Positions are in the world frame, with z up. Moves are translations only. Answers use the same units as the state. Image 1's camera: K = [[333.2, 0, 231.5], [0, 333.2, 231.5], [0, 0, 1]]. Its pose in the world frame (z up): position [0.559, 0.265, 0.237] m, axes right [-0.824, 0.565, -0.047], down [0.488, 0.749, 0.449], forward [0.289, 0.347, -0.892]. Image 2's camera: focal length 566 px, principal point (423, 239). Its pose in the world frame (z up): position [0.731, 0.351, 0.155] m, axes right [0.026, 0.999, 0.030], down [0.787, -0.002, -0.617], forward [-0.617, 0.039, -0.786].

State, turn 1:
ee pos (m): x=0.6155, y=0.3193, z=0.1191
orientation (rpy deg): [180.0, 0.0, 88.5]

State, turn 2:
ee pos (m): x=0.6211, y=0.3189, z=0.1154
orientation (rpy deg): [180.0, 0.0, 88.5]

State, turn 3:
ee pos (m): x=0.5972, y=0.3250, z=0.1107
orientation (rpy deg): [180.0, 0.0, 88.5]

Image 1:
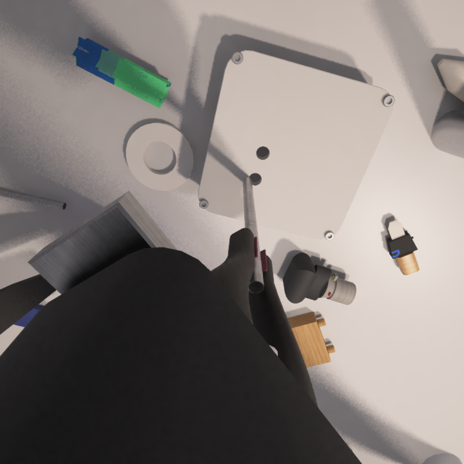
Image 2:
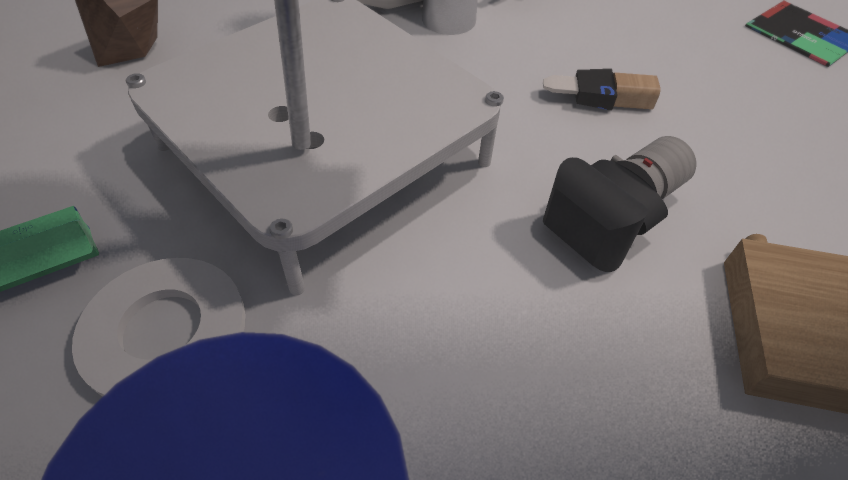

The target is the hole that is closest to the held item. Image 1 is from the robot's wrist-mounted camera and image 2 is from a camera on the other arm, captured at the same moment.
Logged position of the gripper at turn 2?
x=0.6211, y=0.3189, z=0.1154
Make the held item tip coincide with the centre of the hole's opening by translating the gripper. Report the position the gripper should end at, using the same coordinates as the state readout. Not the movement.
x=0.5926, y=0.3273, z=0.1078
